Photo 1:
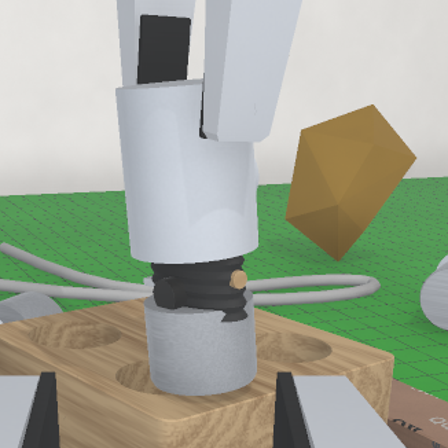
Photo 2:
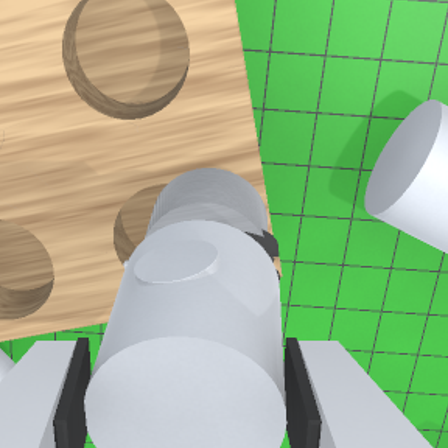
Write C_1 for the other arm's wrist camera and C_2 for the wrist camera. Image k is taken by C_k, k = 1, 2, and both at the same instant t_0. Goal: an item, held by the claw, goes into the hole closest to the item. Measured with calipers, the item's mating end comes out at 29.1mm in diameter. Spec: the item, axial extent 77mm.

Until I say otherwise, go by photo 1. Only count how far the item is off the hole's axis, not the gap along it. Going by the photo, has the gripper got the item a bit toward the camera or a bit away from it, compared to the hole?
A bit toward the camera, 6.4 mm.

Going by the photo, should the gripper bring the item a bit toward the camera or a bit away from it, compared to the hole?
A bit away from the camera, 6.4 mm.

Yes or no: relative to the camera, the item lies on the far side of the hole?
No

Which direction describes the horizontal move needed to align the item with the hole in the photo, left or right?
Left

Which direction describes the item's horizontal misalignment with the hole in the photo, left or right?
Right

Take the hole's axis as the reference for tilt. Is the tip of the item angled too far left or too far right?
Too far right

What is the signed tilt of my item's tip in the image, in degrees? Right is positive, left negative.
6°

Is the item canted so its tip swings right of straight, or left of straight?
Right
